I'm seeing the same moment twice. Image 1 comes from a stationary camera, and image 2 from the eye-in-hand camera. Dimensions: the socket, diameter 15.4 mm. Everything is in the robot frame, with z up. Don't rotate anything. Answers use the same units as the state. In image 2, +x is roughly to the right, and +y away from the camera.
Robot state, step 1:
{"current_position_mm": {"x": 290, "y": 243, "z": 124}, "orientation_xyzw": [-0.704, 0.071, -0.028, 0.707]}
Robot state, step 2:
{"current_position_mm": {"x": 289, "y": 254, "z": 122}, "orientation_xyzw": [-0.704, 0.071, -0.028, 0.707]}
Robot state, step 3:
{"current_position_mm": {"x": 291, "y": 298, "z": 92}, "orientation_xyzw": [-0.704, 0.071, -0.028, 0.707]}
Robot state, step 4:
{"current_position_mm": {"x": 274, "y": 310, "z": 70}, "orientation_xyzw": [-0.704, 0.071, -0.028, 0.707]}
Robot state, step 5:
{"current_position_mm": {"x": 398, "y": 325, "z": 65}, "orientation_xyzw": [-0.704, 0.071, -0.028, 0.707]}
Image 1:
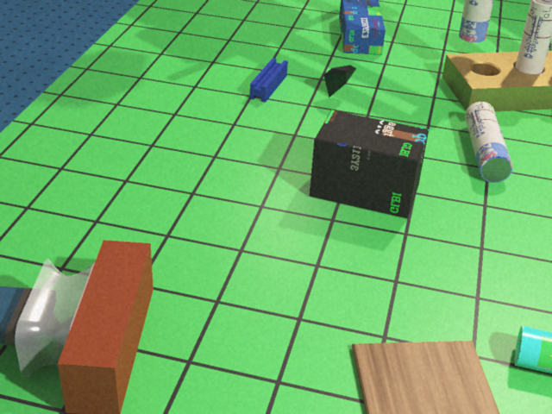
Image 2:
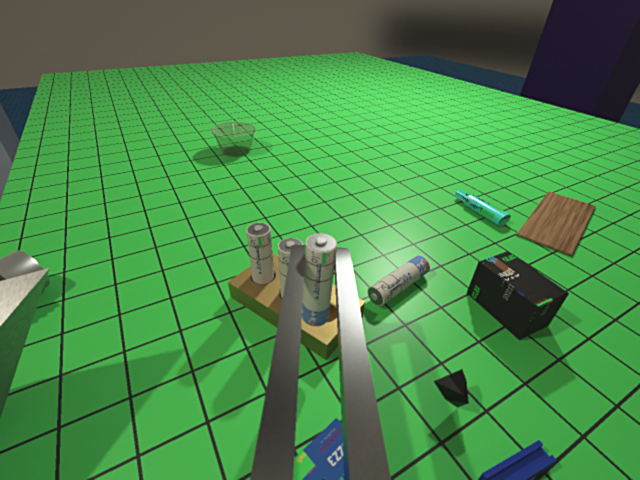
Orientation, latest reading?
[-0.704, 0.071, -0.028, 0.707]
